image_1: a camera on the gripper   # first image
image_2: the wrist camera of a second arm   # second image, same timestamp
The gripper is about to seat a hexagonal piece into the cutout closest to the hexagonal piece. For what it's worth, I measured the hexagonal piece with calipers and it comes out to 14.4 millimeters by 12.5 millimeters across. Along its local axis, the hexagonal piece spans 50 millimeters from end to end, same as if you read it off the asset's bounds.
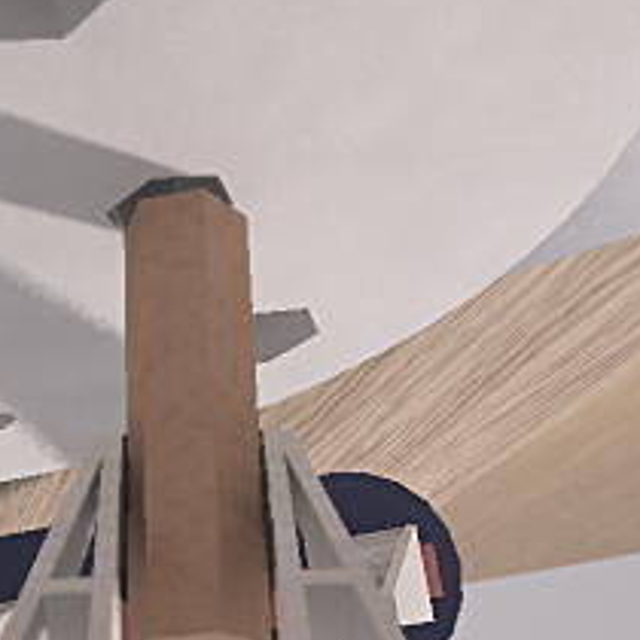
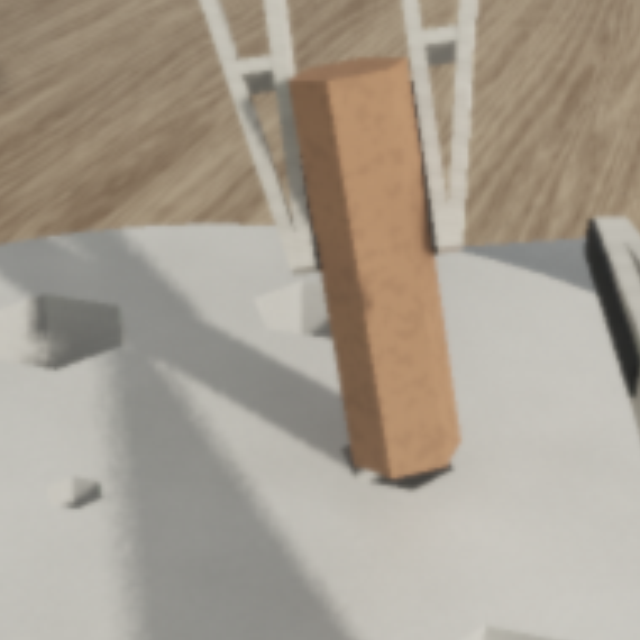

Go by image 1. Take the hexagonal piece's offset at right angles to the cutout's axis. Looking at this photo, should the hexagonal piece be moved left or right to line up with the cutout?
It should be moved left.
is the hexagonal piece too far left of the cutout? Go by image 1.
no
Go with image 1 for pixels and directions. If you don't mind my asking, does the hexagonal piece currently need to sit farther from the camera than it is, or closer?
closer
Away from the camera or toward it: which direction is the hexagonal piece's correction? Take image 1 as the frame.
Toward the camera.
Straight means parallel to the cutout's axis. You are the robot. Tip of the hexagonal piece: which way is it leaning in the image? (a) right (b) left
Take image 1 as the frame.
a
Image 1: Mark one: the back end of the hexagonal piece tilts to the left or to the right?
left
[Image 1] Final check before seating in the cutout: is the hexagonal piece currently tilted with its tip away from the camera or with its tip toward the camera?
It is tilted with its tip 8° away from the camera.
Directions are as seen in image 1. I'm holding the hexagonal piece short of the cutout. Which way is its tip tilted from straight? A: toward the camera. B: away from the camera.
B
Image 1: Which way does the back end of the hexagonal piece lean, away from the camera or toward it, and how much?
Toward the camera, 8 degrees.
